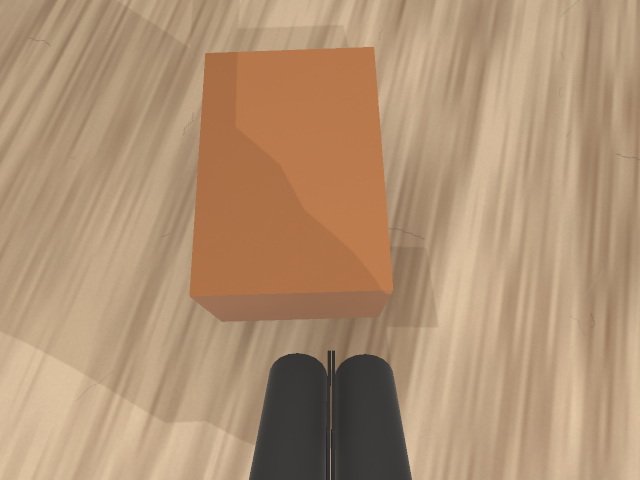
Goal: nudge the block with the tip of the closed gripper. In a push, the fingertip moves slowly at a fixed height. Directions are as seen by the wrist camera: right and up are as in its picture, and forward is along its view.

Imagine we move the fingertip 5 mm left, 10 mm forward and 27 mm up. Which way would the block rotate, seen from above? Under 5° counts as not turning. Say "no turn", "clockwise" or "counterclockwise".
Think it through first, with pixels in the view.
The push goes from (331, 391) to (308, 272).
In the view, it goes mostly up.
The center of mass is at (295, 189). Projected to the push's height, it's at (294, 184).
The push's line passes through the center of mass.
Pushing up, through the center of mass, slides it with almost no turn.
Answer: no turn

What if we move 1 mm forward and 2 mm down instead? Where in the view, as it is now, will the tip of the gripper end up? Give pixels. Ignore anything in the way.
(331, 400)

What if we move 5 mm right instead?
(351, 391)

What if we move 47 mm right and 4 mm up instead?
(533, 373)
